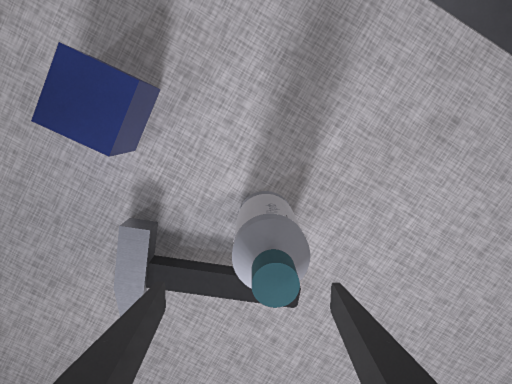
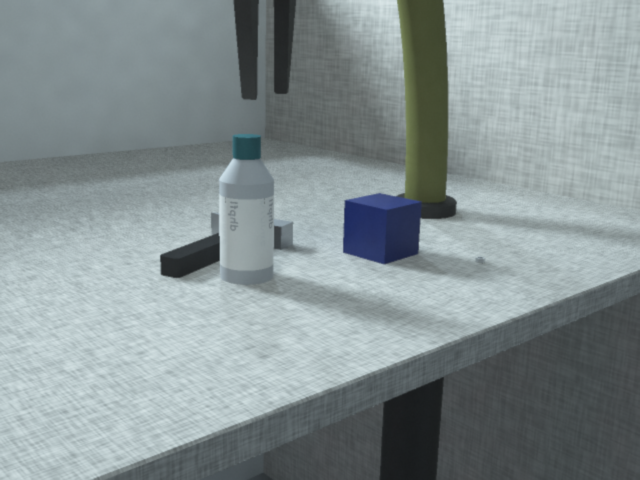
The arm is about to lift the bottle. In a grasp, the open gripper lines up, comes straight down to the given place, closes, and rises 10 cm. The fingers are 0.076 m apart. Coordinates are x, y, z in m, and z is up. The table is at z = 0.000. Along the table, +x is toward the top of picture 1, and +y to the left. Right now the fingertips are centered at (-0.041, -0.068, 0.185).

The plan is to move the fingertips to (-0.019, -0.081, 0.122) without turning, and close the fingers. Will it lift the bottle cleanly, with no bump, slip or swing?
No

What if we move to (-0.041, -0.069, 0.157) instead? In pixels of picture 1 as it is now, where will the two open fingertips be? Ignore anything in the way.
(180, 269) and (320, 270)

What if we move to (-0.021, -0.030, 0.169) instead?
(94, 242) and (249, 244)

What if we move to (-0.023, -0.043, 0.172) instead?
(117, 249) and (274, 251)

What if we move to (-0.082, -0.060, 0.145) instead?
(171, 327) and (298, 327)

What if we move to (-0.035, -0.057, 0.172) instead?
(149, 270) and (303, 271)

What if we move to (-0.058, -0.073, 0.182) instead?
(178, 326) and (337, 326)

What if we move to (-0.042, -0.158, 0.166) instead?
(349, 277) and (494, 278)

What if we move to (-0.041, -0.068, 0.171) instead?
(172, 281) and (324, 282)
